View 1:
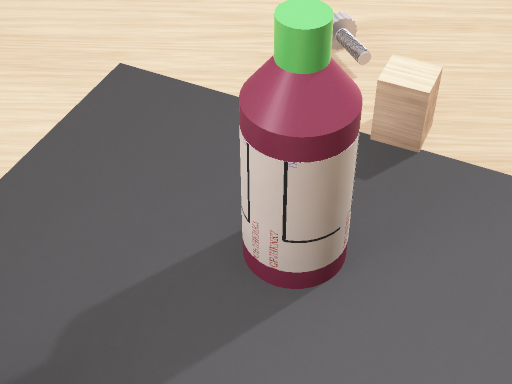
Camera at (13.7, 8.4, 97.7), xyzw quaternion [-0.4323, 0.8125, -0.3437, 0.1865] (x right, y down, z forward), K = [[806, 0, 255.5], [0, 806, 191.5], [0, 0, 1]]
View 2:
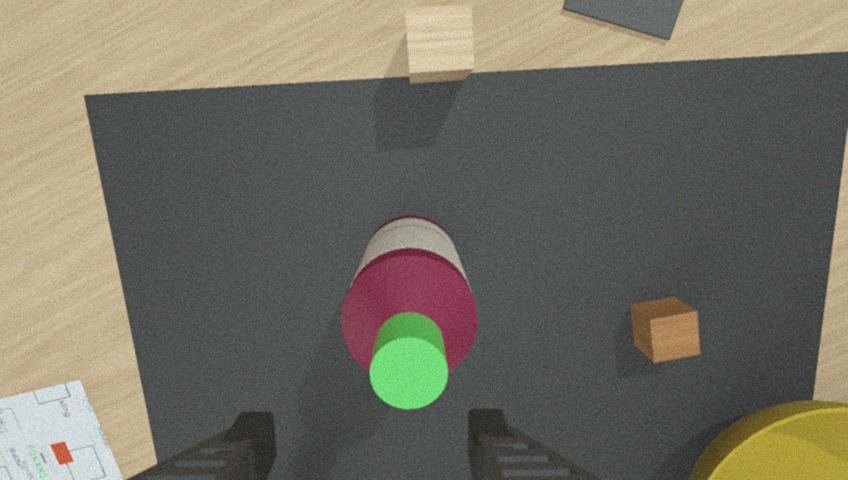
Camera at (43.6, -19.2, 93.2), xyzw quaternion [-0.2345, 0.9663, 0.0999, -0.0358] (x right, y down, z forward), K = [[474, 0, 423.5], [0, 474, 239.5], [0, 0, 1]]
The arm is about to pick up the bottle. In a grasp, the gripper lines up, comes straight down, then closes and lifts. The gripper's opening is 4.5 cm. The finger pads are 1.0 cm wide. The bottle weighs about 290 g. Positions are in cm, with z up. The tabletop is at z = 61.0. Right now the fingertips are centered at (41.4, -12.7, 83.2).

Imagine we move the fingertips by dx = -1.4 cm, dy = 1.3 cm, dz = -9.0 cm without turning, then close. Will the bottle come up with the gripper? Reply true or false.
true

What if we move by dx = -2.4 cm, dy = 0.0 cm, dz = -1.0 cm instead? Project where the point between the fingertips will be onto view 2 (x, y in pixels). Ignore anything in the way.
(459, 446)

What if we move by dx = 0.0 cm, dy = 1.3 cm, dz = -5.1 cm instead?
(367, 374)

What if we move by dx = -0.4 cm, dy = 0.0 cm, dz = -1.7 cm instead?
(390, 400)

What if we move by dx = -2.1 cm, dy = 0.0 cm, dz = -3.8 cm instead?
(441, 387)

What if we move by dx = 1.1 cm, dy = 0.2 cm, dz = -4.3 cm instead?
(350, 342)
